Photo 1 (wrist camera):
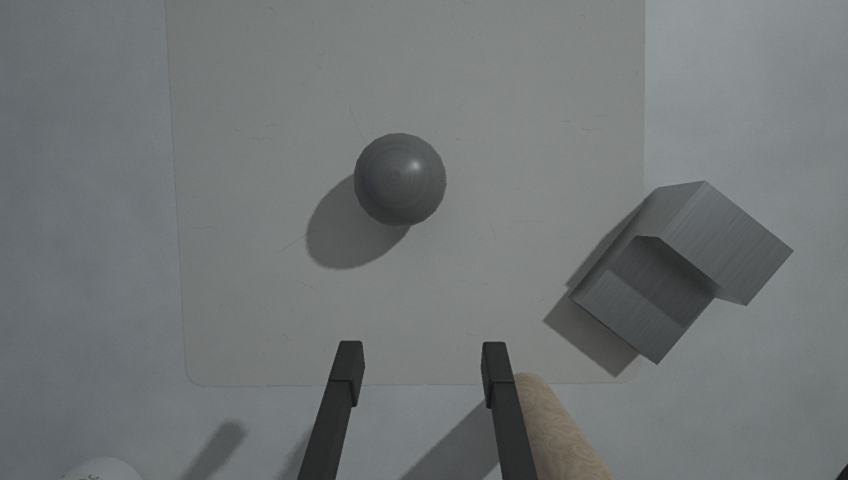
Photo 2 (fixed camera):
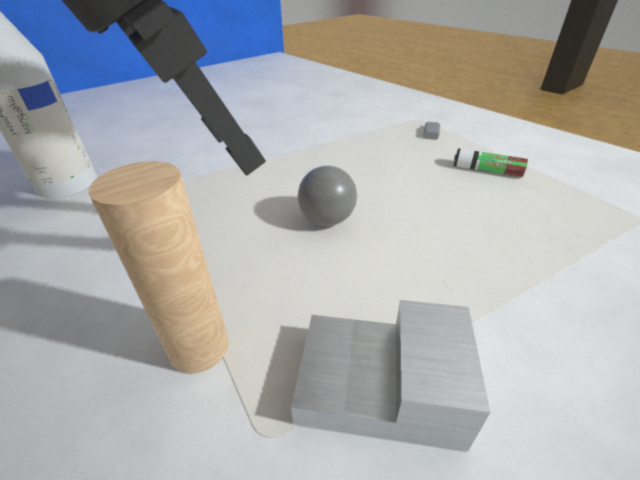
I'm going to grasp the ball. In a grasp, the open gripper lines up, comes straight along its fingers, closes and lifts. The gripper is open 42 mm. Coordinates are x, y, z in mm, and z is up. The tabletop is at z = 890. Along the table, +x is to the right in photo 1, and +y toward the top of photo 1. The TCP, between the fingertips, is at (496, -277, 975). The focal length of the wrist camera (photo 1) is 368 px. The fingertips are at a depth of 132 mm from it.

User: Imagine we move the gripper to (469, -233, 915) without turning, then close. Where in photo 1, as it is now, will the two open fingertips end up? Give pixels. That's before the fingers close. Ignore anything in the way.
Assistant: (332, 229) and (412, 229)

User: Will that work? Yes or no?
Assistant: No

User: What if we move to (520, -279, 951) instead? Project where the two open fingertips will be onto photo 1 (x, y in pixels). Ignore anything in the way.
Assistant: (429, 340) and (529, 341)

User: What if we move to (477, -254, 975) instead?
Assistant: (308, 292) and (425, 293)

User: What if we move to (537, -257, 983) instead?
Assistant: (479, 306) and (607, 306)
